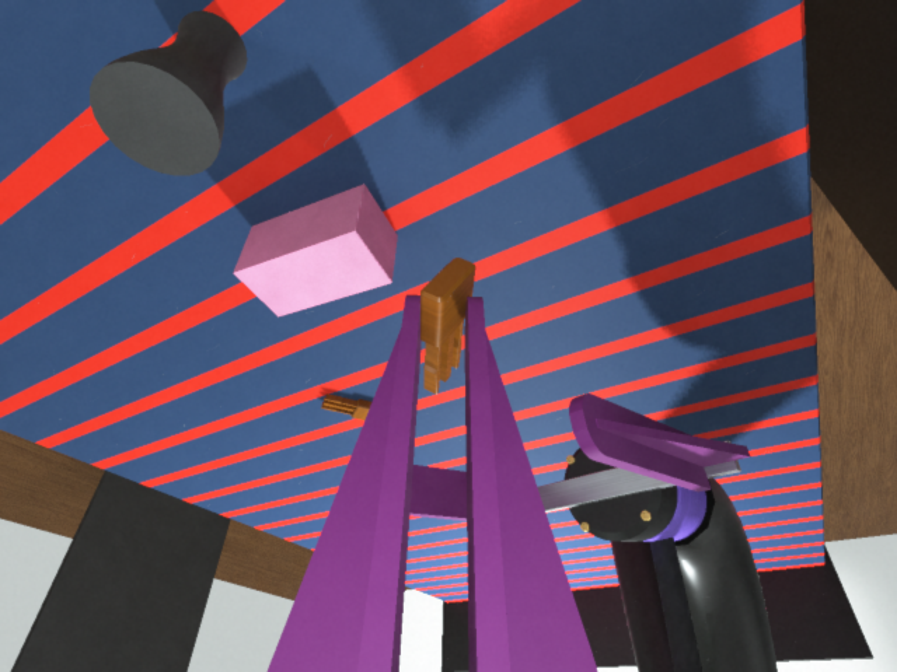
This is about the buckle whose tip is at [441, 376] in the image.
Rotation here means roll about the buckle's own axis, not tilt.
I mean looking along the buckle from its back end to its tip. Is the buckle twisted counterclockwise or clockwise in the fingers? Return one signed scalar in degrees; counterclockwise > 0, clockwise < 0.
-30
